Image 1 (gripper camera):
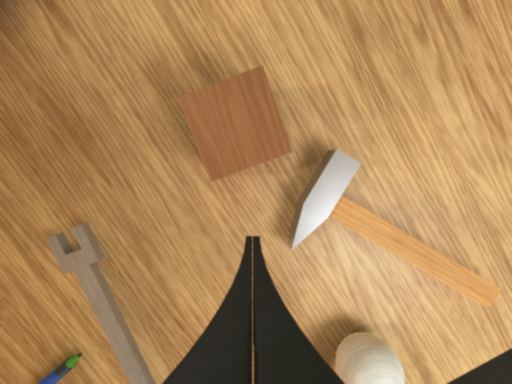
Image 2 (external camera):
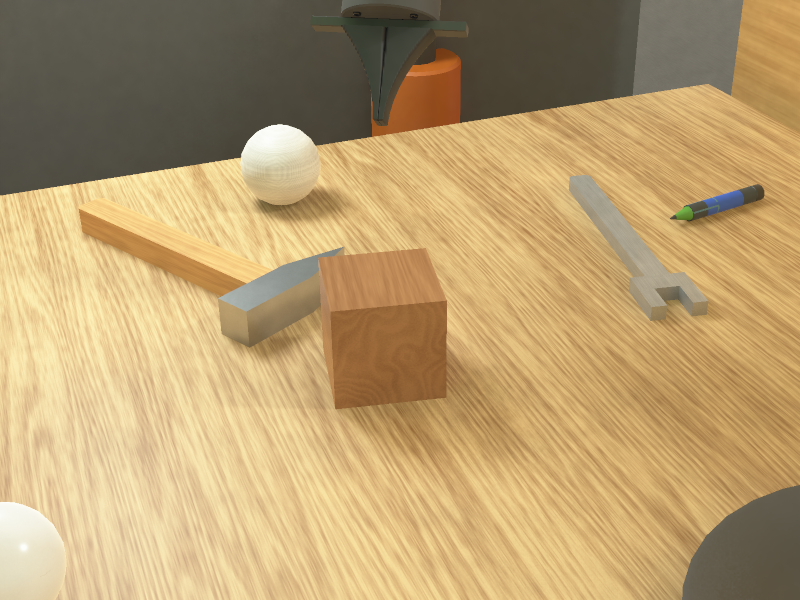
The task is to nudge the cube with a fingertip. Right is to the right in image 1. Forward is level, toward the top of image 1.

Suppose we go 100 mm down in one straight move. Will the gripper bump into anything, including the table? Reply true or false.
false
